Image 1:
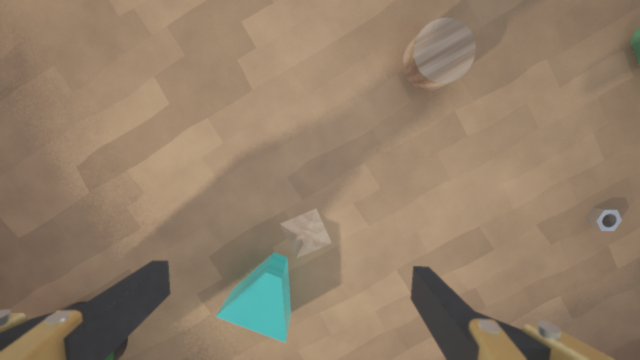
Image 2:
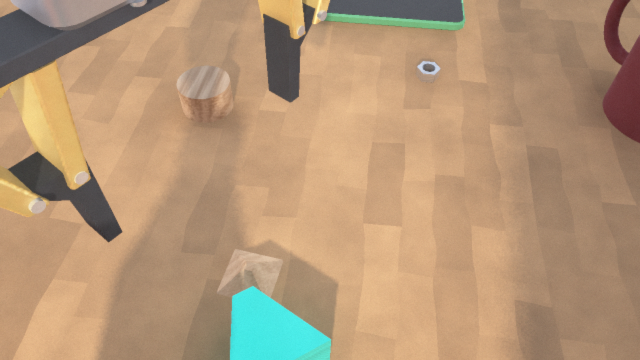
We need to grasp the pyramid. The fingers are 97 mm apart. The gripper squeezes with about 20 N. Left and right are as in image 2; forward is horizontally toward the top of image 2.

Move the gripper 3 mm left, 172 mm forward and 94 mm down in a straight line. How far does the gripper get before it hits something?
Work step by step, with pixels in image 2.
Path of the gripper's tip: (204, 152) to (251, 77)
Height above the table: 95 mm to 0 mm
After 175 mm, a finger hits the cylinder at (190, 98).
Answer: About 175 mm
